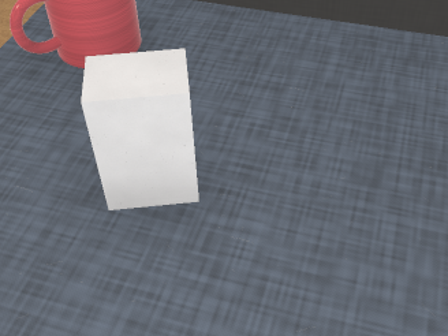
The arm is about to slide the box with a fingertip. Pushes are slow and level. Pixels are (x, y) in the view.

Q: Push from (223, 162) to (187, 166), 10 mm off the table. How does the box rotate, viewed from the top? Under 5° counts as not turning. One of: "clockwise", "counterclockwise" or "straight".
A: straight

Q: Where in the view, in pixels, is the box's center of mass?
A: (145, 132)

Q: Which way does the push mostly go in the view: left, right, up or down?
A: left
